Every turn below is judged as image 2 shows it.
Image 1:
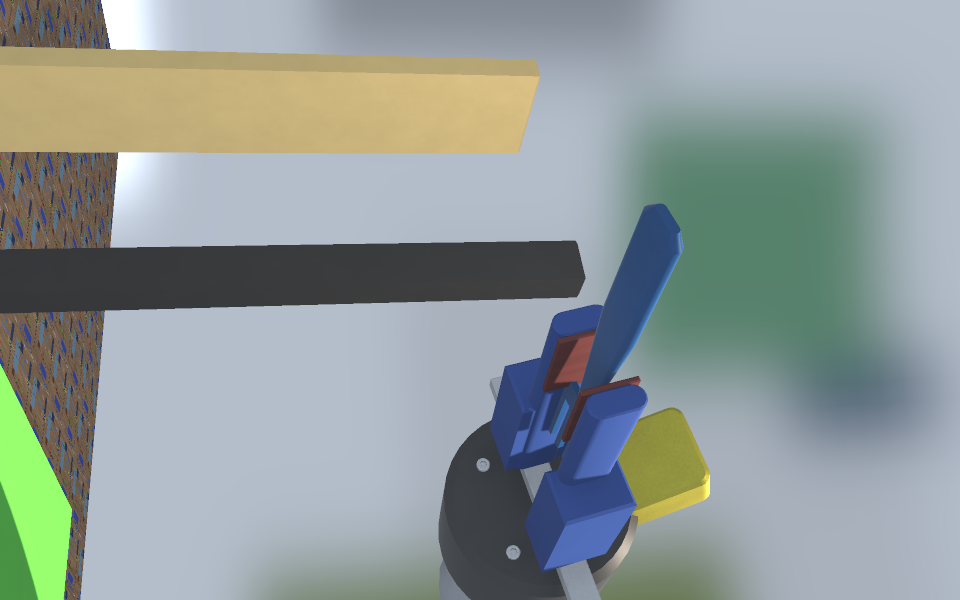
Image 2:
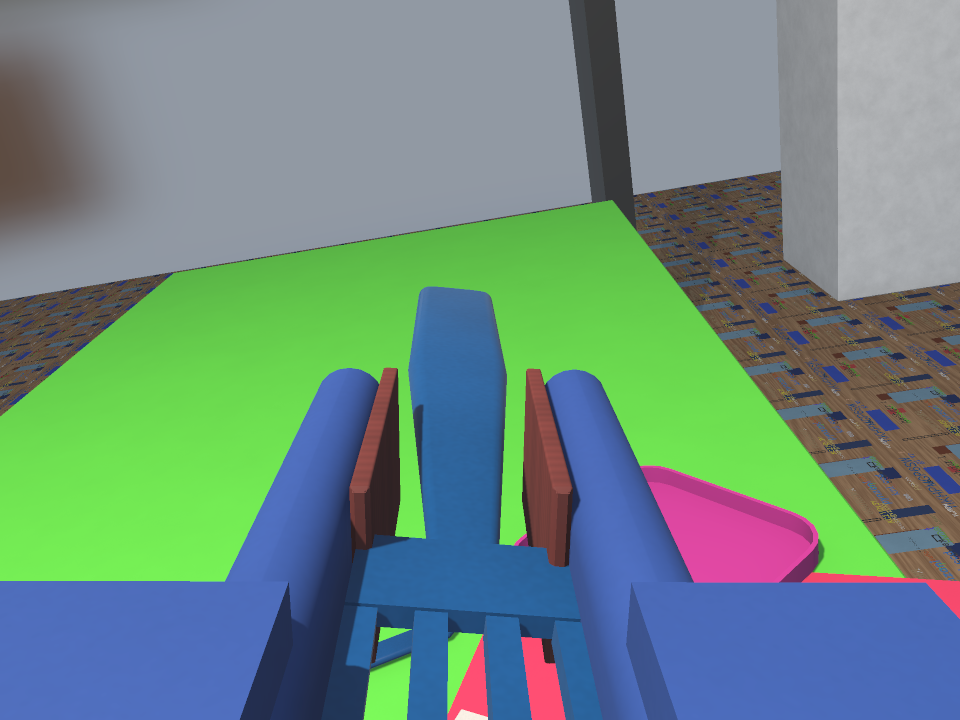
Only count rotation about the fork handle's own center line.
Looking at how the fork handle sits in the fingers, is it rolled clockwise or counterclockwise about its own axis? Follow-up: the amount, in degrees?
clockwise, 5°
